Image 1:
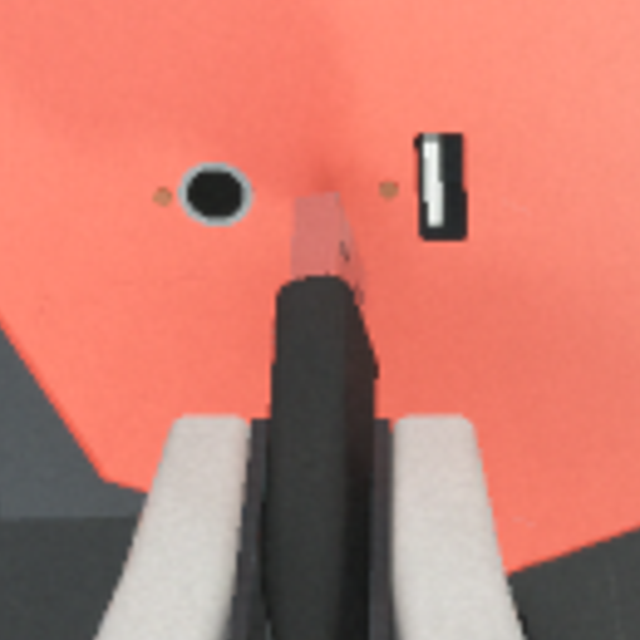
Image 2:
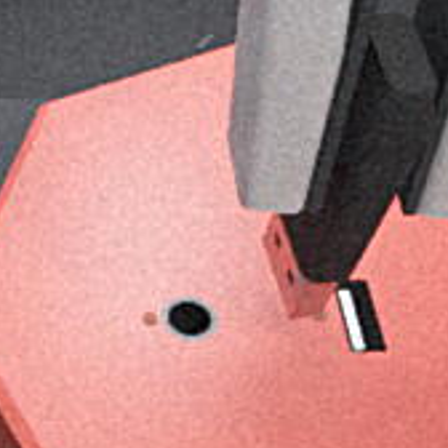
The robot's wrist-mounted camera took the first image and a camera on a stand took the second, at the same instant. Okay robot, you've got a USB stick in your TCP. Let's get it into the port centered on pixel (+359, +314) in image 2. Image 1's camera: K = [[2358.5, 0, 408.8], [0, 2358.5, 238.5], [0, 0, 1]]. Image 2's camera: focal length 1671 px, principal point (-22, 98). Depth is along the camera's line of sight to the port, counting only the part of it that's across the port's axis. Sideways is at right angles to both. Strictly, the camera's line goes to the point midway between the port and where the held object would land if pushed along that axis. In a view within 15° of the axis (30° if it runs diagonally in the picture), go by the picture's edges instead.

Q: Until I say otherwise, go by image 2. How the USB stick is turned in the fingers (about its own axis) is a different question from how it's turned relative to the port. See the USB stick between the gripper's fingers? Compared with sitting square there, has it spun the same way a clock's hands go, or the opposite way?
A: It has spun the opposite way to a clock's hands, by 12.9°.

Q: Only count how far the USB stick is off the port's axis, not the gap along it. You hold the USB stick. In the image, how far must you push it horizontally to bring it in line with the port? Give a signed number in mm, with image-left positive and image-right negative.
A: -10 mm

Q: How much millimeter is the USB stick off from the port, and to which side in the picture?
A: 10 mm to the left

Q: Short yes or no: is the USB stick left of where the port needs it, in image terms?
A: Yes

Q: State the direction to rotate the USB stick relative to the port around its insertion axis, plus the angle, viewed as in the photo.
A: clockwise, 9.8°

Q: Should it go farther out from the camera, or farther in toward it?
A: Farther out from the camera, 4 mm.

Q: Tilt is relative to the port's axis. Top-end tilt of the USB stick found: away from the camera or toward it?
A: The top end is tilted 12.0° toward the camera.

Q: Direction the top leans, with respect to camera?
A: Toward the camera.

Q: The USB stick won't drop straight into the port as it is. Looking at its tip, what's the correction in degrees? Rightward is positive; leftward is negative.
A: +6.1°

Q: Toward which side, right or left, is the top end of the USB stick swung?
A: right

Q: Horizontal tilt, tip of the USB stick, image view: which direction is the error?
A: Left
